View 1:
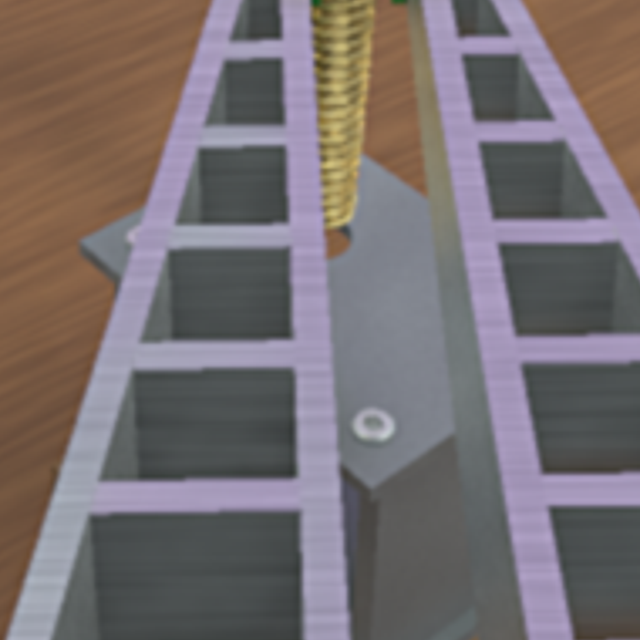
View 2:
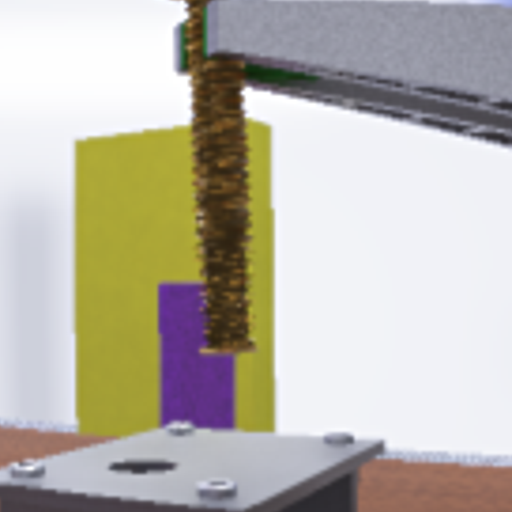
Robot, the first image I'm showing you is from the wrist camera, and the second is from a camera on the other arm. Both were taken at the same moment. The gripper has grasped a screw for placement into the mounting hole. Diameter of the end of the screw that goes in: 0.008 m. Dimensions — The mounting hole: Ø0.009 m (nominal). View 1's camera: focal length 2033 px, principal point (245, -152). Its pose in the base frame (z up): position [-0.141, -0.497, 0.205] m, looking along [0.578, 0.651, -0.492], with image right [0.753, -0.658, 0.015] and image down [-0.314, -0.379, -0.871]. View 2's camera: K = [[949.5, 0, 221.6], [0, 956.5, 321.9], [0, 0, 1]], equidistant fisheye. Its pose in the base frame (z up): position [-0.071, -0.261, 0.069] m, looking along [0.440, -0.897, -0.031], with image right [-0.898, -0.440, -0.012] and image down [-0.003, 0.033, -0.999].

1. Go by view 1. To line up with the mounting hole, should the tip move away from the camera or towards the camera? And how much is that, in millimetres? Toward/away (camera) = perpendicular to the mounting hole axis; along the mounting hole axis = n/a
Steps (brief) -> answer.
View 1: tip at (319, 208), mounting hole at (314, 235)
View 2: tip at (228, 353), mounting hole at (142, 466)
Let g be the gap along the axis, d the offset away from view 1's camera, and s the offset to the right in view 1
s ≈ 0.4 mm
In view 1 it looks 2.9 mm out along the axis: 0.76 g + 0.65 d = 2.9
In view 2 it looks 11.4 mm across the axis (right is positive): -0.97 d - 0.25 s = 11.4
Solving: g = 14.0 mm, d = -11.9 mm
So: away, 11.9 mm
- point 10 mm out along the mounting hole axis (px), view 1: (317, 168)
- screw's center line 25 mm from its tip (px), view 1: (336, 17)
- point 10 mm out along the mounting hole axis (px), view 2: (141, 387)
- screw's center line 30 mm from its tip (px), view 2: (218, 122)
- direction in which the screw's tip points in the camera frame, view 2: [0.04, 1.00, 0.00]
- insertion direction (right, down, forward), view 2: [0.01, 1.00, 0.03]
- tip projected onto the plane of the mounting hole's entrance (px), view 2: (230, 459)
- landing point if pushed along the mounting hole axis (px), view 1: (315, 304)
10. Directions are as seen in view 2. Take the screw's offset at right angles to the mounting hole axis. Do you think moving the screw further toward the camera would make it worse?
No
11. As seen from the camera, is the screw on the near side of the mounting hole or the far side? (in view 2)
far
